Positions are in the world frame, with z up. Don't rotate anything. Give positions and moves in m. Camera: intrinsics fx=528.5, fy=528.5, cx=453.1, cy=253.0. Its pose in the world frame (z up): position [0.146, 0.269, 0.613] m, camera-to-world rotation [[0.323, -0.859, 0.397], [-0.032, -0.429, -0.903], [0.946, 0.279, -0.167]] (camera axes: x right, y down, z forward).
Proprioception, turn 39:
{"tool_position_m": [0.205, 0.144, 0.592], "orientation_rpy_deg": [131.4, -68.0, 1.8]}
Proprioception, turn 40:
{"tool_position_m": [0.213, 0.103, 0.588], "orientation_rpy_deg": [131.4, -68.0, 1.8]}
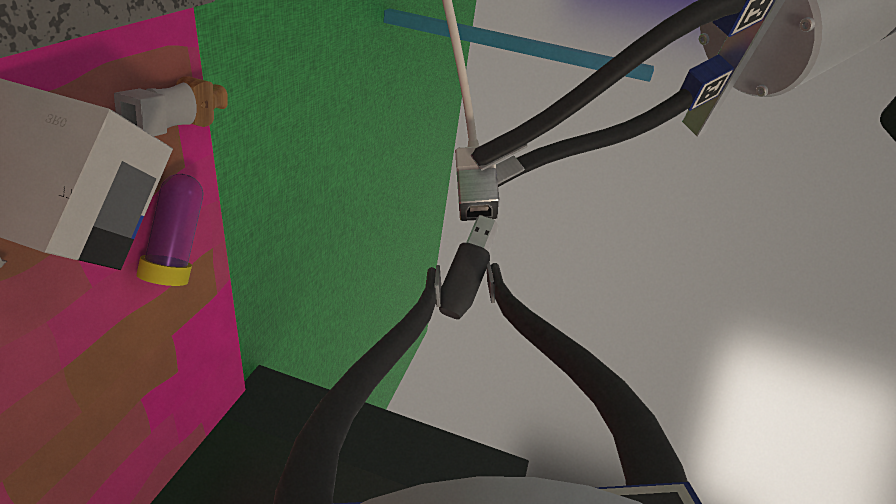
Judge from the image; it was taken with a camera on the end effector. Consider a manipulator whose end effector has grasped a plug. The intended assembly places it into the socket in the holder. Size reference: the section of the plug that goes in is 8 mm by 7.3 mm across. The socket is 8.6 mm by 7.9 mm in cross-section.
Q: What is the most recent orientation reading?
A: [131.4, -68.0, 1.8]
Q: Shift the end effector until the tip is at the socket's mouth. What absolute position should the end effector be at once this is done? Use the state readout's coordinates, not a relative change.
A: [0.216, 0.104, 0.584]
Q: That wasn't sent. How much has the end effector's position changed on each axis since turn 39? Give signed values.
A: [0.008, -0.041, -0.004]
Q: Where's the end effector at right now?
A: [0.213, 0.103, 0.588]
